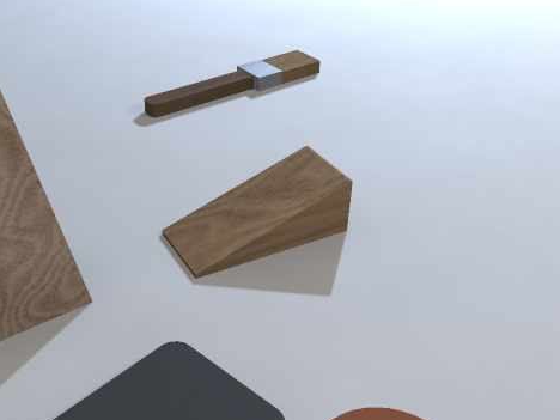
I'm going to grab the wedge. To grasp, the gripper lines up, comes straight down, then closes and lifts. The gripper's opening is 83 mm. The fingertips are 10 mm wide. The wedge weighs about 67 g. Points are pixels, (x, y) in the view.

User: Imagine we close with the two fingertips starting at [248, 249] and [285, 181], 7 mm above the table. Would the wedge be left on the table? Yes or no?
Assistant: Yes
